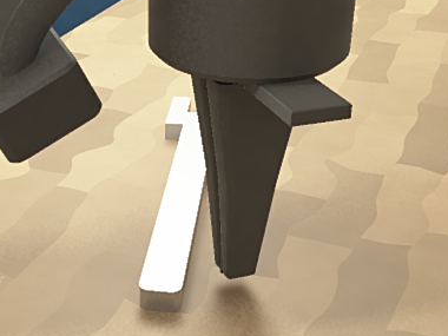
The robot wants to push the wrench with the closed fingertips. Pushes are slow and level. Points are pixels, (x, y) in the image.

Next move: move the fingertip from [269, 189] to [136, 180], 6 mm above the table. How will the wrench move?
It slides, and turns clockwise by about 25° (seen from above).
